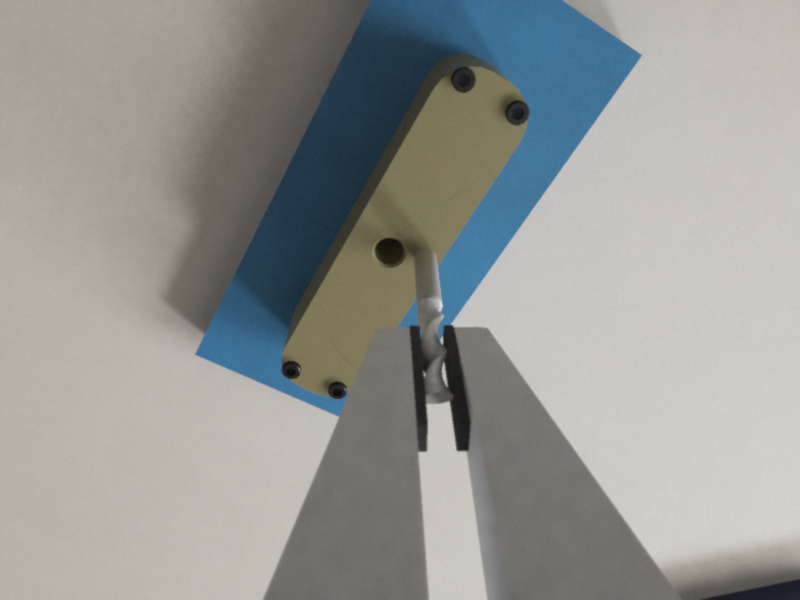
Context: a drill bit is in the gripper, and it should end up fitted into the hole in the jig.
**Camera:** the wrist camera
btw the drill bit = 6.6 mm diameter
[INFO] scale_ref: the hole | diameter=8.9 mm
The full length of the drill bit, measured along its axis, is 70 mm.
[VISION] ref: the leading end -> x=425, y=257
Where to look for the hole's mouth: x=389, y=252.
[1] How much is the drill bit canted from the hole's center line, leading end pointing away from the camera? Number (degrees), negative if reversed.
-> 0.7
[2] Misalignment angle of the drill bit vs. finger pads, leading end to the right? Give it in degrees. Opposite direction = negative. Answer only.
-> 1.0
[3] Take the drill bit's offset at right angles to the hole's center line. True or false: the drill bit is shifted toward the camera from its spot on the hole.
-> False
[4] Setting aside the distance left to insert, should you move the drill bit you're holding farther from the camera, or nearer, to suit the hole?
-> Nearer
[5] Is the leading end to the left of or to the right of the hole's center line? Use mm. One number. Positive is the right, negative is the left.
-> 11
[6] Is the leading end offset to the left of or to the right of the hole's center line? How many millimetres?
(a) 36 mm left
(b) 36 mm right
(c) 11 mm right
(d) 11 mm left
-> c
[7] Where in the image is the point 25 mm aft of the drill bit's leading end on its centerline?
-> x=428, y=295
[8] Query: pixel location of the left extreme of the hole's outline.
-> x=374, y=253
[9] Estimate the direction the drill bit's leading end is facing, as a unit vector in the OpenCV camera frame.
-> [0.00, -0.47, 0.88]
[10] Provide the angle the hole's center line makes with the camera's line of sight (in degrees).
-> 24.3°
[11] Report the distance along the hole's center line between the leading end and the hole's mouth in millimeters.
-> 1 mm
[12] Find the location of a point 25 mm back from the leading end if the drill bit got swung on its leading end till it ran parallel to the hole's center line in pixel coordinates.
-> x=429, y=296
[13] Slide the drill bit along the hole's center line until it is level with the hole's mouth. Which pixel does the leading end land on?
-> x=424, y=255
